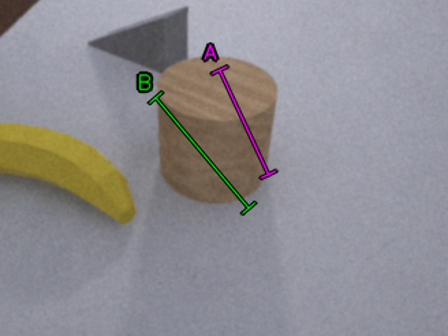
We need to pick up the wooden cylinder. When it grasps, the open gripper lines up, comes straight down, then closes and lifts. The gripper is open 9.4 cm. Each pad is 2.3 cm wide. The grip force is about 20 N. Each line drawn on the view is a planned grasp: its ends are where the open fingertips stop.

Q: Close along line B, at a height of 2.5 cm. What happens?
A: It's held firmly, and lifts cleanly.
